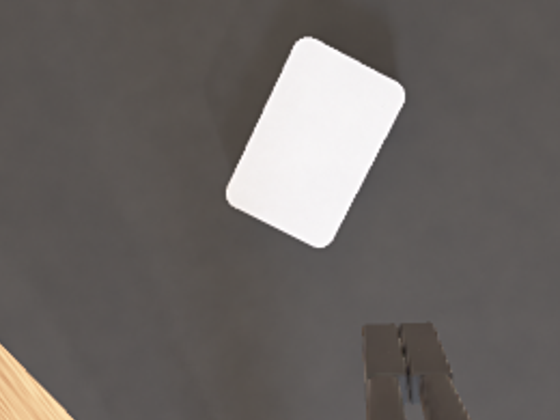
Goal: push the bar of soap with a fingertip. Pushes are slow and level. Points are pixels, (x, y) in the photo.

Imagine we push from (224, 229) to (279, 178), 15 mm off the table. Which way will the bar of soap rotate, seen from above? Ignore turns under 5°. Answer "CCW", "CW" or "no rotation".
no rotation
